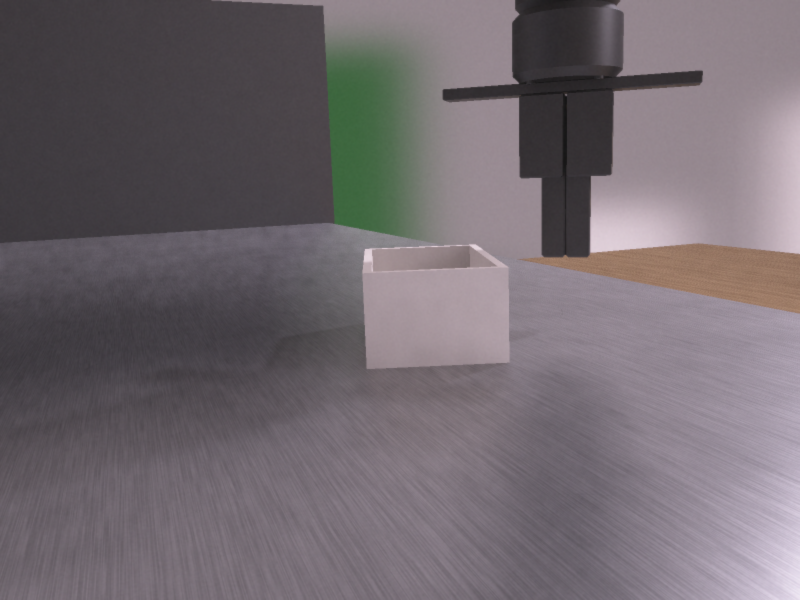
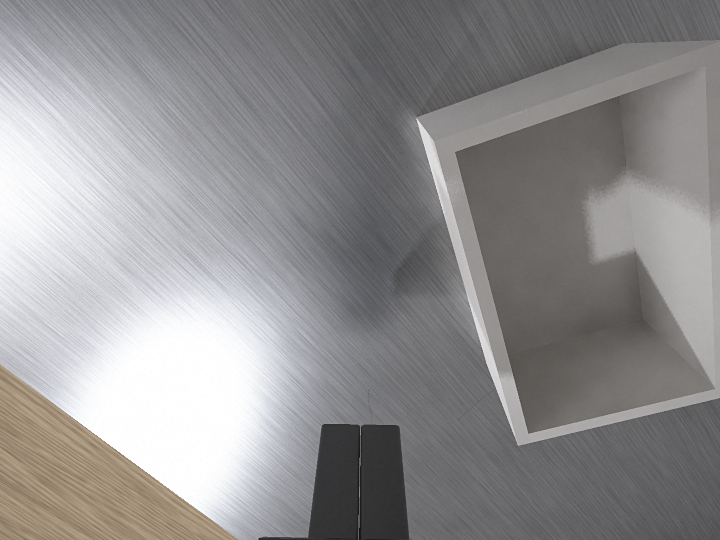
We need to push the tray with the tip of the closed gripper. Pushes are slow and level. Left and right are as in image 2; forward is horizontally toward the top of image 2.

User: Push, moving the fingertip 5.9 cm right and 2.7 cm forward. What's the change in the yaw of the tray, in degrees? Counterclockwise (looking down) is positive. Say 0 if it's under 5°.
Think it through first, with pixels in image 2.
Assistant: The push goes from (360, 431) to (550, 368).
In image 2, it goes mostly right.
The center of mass is at (562, 247). Projected to the push's height, it's at (588, 272).
The push's line passes below the center of mass.
Pushing right, below the center of mass, turns it counterclockwise.
Answer: 21
